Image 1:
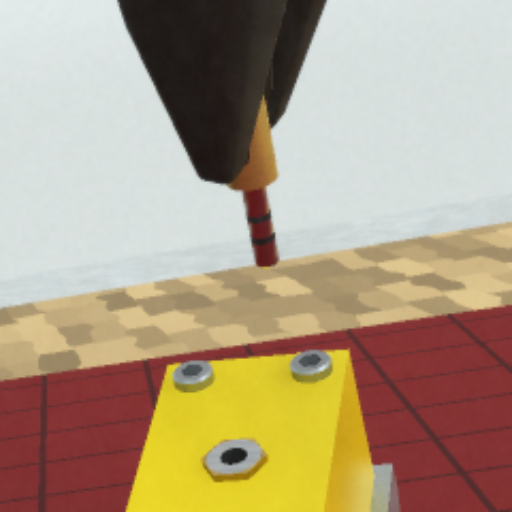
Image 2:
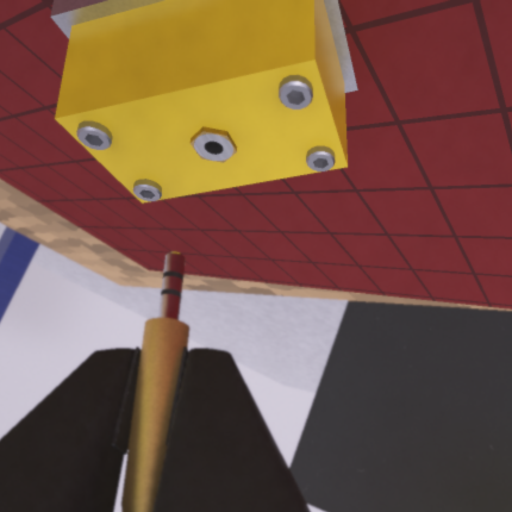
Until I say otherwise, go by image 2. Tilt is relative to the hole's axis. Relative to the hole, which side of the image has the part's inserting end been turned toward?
Right

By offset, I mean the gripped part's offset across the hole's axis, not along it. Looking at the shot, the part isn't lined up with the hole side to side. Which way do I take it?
Right

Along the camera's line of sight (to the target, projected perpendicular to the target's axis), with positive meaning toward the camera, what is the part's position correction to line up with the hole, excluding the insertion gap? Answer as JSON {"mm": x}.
{"mm": -10.2}
